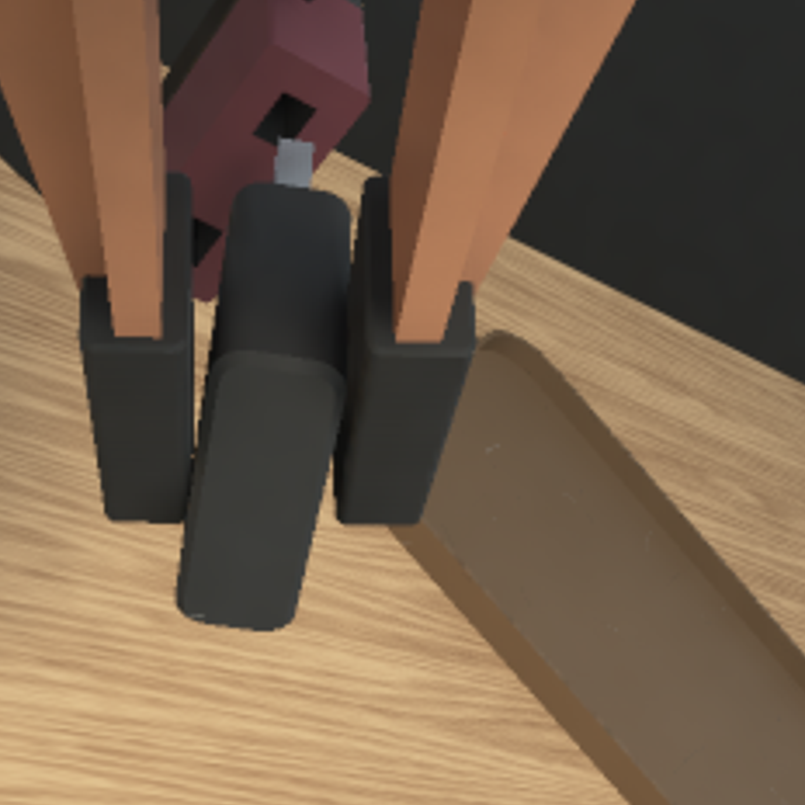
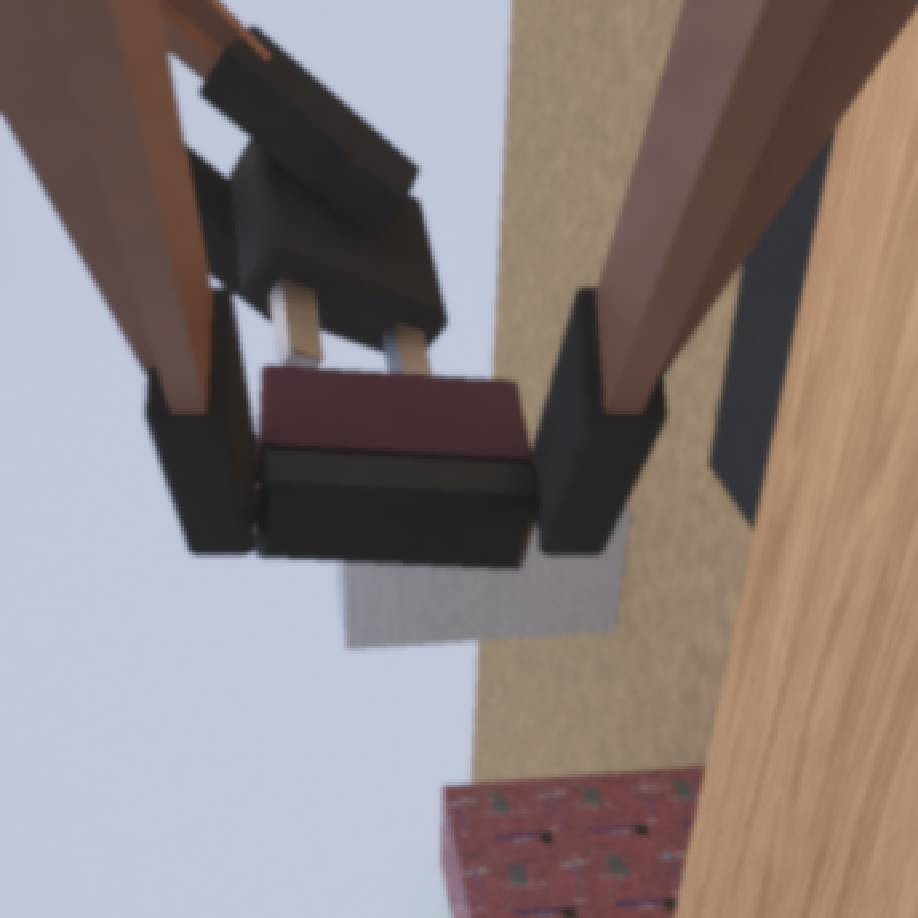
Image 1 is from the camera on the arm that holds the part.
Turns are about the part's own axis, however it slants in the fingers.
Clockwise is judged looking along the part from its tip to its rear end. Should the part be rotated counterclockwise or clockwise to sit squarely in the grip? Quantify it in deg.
7° clockwise
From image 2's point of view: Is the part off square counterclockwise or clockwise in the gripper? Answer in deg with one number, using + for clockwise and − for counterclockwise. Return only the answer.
-7
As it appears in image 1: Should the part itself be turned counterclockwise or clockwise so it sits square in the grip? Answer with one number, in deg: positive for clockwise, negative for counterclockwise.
-7
